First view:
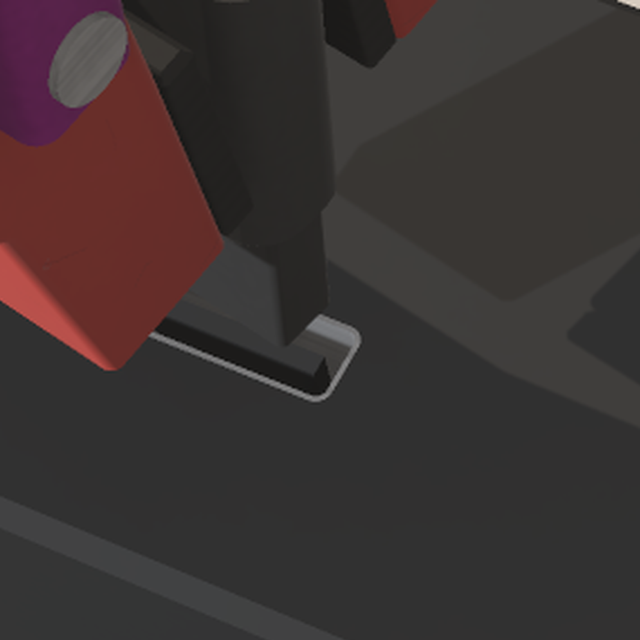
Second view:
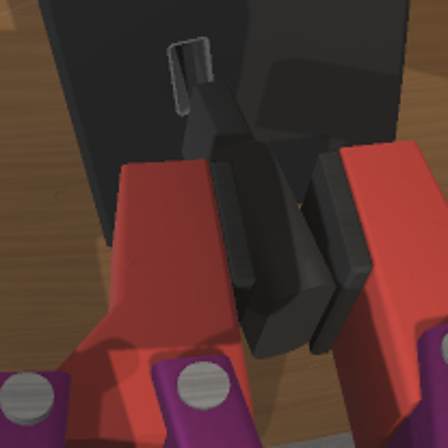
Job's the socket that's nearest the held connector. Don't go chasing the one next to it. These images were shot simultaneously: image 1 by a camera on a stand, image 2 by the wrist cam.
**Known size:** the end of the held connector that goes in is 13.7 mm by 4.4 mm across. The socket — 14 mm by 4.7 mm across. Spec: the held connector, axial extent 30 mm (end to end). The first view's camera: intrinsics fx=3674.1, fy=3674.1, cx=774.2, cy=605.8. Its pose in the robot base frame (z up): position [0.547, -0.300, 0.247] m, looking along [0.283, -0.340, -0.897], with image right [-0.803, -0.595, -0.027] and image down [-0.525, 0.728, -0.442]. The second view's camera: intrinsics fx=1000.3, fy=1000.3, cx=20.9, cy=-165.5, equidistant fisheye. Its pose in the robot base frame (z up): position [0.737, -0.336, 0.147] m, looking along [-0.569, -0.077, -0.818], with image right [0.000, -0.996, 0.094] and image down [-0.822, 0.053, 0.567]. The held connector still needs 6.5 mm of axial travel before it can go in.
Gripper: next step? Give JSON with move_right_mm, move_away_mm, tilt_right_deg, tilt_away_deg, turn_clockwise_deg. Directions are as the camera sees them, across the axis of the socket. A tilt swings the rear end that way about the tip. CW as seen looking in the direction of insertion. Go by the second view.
{"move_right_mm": 0.0, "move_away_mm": 0.0, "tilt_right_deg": -6, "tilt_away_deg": -2, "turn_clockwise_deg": -11}
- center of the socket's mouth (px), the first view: (233, 325)
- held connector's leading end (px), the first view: (214, 266)
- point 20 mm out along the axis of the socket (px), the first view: (173, 131)
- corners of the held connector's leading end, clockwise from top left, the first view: (95, 230), (147, 182), (334, 302), (283, 353)
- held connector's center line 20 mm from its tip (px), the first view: (183, 33)
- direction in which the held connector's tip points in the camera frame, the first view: [-0.05, 0.52, 0.85]
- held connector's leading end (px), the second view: (203, 116)
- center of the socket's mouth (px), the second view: (192, 77)
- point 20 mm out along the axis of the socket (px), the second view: (228, 204)
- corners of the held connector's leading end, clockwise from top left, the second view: (192, 83), (227, 76), (212, 145), (180, 152)
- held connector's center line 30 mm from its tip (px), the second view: (292, 321)
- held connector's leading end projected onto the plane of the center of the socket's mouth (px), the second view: (192, 77)
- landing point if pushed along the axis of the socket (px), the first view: (232, 325)
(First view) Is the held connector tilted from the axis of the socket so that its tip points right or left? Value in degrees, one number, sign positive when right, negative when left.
-6
